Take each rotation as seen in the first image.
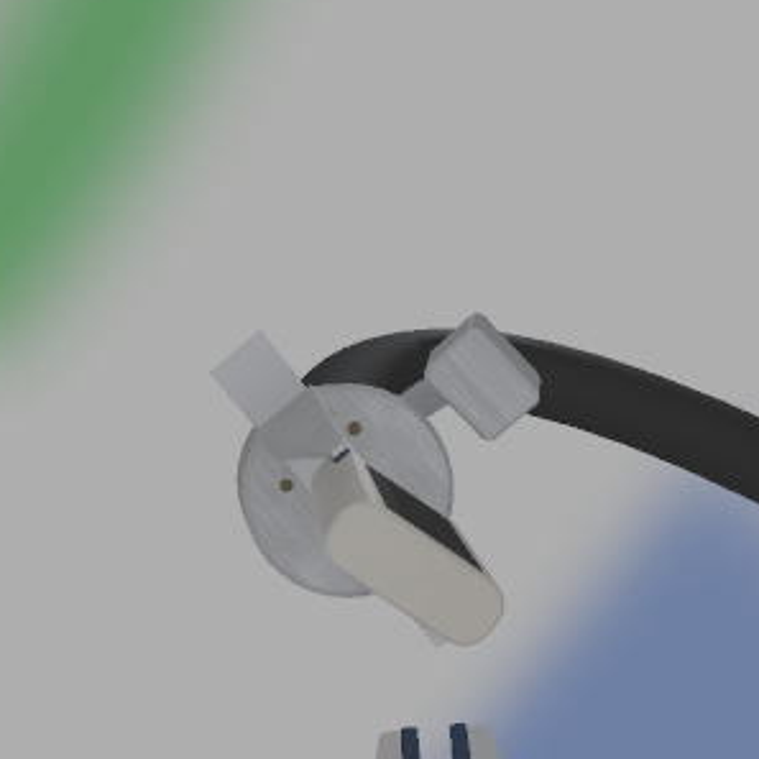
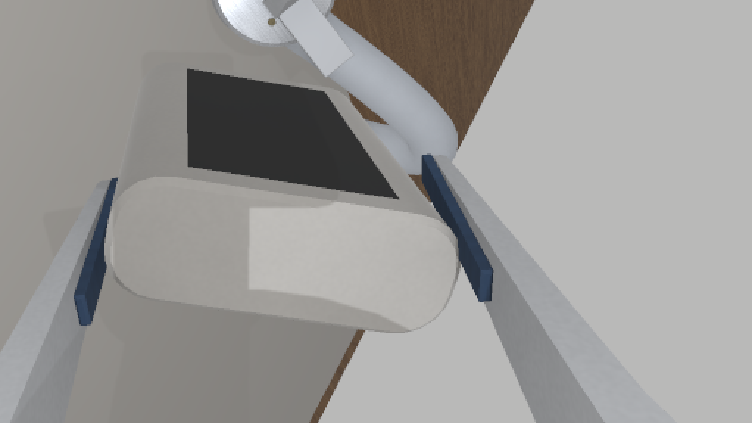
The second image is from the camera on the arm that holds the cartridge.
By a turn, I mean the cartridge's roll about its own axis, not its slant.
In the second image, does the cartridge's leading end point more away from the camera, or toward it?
away
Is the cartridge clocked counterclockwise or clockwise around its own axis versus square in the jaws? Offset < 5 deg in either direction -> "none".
counterclockwise
